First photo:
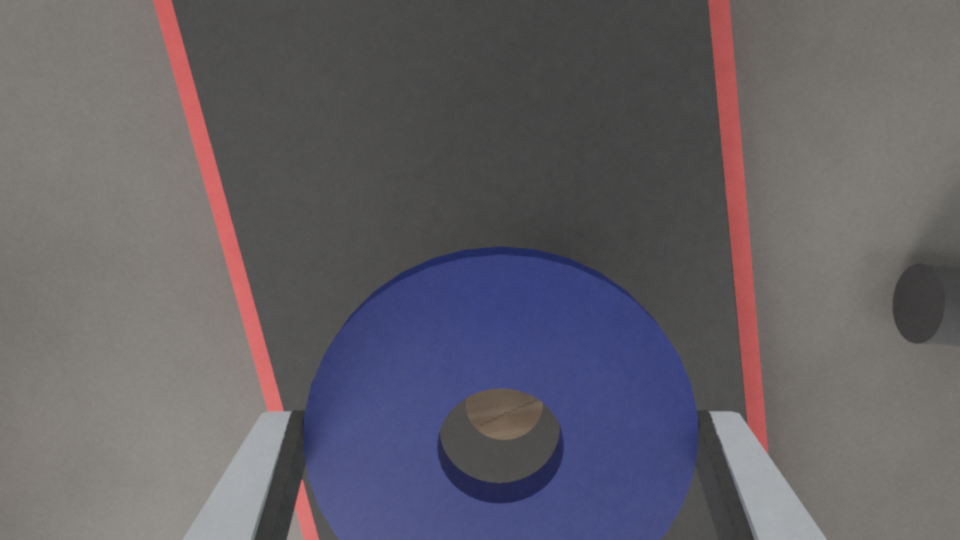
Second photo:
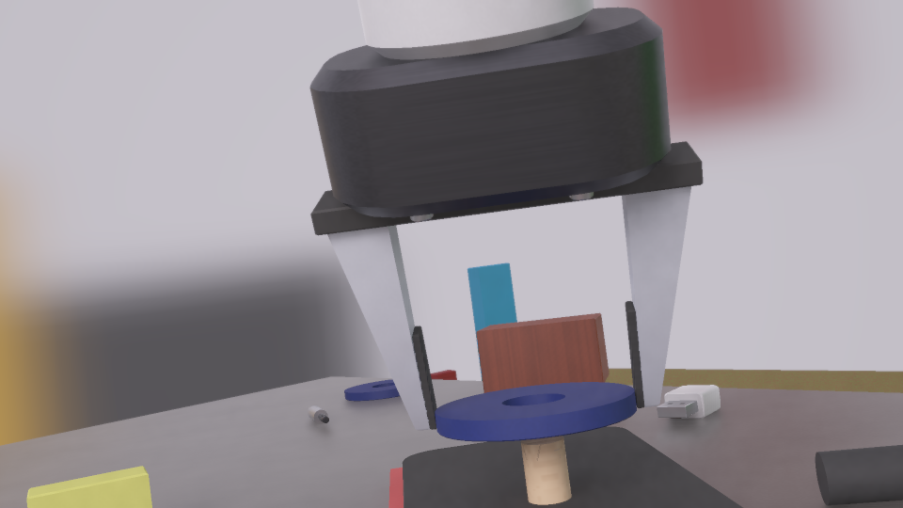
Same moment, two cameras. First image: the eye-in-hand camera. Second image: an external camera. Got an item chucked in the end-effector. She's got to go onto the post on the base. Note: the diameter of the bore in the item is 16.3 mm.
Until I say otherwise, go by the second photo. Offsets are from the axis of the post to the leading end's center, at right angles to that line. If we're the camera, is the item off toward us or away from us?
toward us
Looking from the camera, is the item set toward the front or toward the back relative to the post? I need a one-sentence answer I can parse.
It is set toward the front.
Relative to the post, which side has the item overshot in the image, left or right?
Left
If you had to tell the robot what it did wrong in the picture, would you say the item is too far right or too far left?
I'd say it's too far left.
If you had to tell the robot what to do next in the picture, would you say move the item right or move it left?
I'd say move it right.
